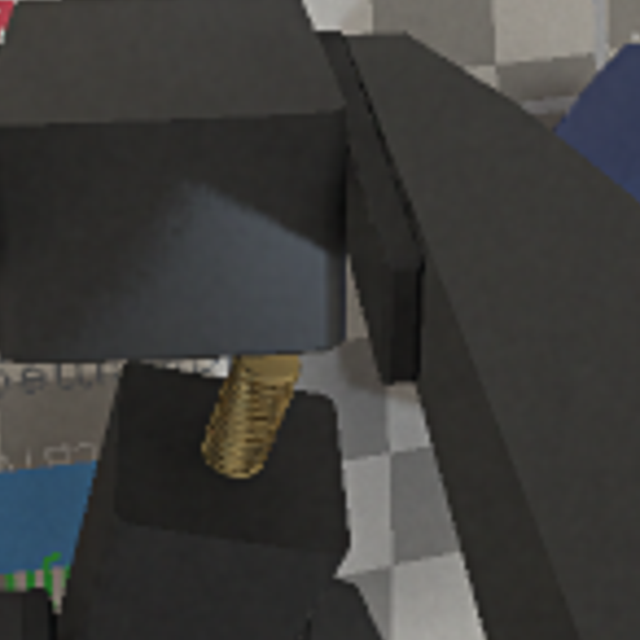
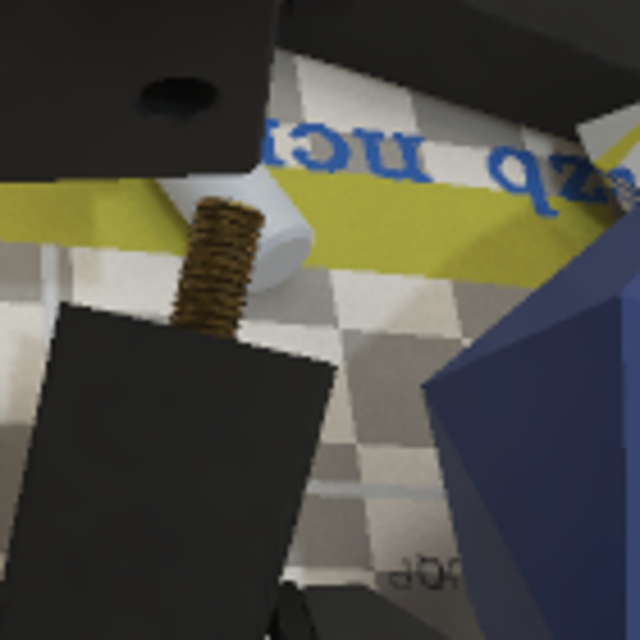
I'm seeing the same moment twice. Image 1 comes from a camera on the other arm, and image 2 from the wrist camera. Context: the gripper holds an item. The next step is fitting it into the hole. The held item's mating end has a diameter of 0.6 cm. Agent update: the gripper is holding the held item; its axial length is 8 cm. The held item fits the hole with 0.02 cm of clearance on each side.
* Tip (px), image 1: [269, 357]
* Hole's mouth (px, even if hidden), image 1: [223, 241]
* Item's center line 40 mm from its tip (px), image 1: [160, 633]
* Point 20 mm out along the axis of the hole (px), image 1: [228, 444]
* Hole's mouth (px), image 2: [178, 101]
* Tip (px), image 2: [231, 208]
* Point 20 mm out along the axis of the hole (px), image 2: [191, 314]
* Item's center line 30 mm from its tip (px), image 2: [145, 572]
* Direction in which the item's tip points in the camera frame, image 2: [0.24, -0.96, 0.13]
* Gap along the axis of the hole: 10.9 mm
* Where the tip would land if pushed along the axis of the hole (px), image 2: [222, 95]
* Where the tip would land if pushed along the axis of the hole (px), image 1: [268, 242]
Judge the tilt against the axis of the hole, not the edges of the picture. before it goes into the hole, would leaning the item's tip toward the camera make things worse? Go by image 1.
yes
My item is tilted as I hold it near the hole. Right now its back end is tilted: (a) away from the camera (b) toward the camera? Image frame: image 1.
a
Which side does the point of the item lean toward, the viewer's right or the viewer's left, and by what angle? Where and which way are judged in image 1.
The viewer's right, 16.2°
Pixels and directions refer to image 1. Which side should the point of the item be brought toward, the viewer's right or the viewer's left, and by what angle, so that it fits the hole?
The viewer's left, 16.2°
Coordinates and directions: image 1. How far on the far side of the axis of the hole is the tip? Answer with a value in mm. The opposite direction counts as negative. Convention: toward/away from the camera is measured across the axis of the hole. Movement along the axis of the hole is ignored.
-0.5
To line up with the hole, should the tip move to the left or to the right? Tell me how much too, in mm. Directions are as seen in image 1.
Left, 3.7 mm
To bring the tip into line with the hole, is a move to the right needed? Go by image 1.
No
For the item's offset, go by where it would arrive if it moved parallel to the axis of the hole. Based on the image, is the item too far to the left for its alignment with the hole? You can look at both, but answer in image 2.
No
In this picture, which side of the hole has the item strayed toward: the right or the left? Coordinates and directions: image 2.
It has strayed toward the right.
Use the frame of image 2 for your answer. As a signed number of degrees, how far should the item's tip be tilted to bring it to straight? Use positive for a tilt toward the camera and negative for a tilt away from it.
-13.6°
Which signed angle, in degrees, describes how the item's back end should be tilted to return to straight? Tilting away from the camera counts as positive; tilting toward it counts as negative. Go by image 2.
-13.6°
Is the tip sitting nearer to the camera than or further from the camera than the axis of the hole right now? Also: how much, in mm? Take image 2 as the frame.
Nearer, 0.5 mm
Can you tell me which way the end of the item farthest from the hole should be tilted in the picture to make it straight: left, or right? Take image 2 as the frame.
Right
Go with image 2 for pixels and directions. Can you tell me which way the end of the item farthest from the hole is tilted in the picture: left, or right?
Left
